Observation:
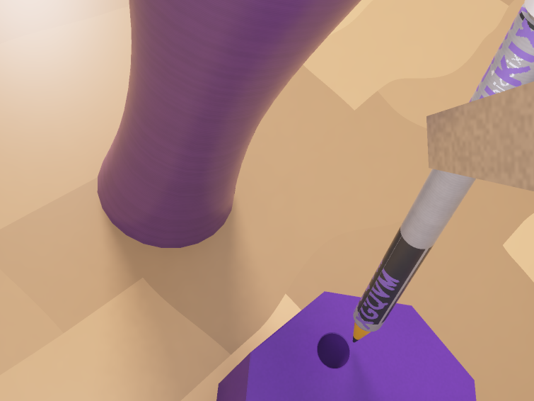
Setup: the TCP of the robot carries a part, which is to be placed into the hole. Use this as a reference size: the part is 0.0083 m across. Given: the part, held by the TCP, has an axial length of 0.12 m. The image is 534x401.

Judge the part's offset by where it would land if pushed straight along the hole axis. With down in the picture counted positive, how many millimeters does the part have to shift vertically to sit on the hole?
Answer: 2.6 mm
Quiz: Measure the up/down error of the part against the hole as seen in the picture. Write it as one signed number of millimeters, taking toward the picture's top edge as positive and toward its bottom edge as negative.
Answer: +2.6 mm
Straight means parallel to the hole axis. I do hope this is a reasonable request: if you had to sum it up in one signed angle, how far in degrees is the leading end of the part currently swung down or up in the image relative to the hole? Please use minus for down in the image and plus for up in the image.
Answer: -10°
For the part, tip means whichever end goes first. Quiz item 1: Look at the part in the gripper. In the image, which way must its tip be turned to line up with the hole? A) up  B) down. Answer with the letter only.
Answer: A
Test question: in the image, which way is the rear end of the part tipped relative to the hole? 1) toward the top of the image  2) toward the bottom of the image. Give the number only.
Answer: 1
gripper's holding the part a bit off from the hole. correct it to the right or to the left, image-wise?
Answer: to the left
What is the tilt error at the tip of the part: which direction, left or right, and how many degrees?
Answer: Right, 7°
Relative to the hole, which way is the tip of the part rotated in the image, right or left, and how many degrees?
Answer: Right, 7 degrees
